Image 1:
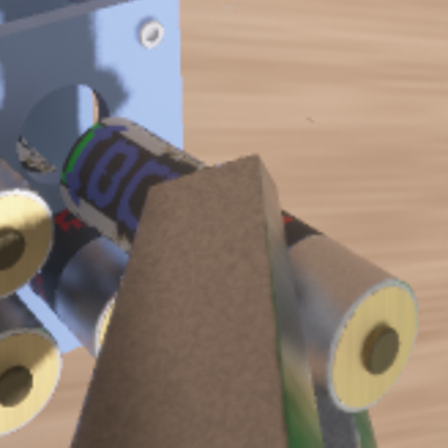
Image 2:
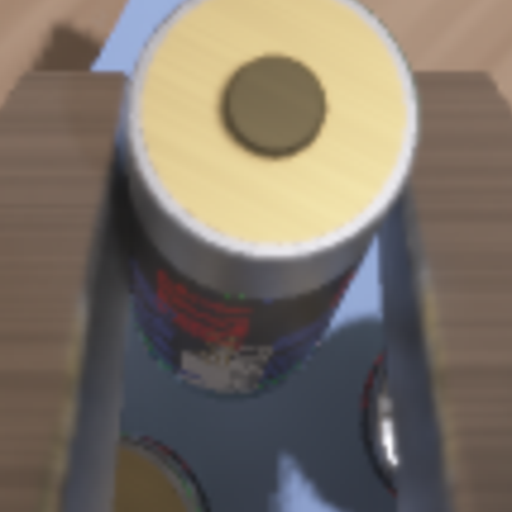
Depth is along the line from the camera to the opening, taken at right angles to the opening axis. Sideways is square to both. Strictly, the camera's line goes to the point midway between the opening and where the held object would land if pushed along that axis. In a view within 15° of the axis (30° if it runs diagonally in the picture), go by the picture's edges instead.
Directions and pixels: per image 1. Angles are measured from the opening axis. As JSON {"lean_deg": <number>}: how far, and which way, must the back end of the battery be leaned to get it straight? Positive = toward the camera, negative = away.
{"lean_deg": 4}
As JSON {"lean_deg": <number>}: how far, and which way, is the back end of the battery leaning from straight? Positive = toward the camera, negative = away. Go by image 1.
{"lean_deg": -4}
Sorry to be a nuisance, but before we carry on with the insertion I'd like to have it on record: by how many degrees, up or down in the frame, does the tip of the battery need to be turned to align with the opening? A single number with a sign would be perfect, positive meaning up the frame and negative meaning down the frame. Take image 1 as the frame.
+5°
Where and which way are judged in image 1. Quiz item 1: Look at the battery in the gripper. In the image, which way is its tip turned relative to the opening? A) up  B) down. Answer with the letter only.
B
